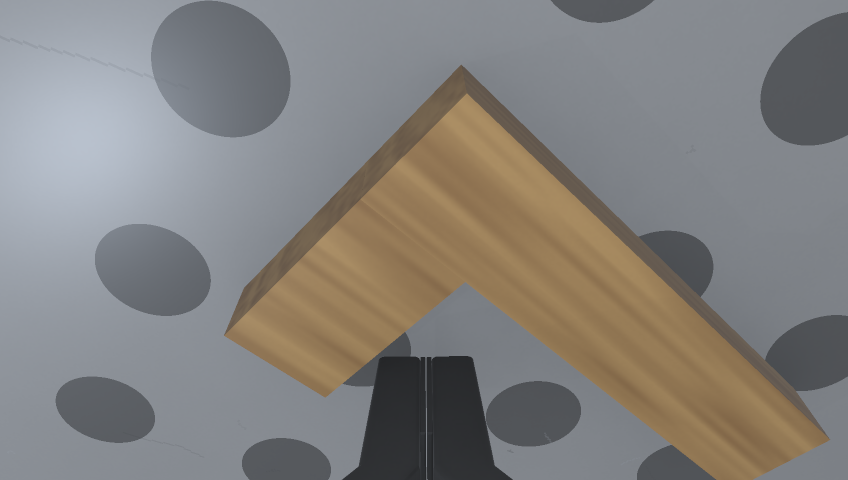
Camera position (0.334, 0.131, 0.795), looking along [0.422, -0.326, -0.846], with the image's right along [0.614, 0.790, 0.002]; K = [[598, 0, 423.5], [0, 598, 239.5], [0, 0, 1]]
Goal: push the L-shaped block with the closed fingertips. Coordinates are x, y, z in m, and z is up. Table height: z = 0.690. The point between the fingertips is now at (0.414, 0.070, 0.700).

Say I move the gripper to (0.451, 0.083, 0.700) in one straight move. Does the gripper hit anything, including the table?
No.
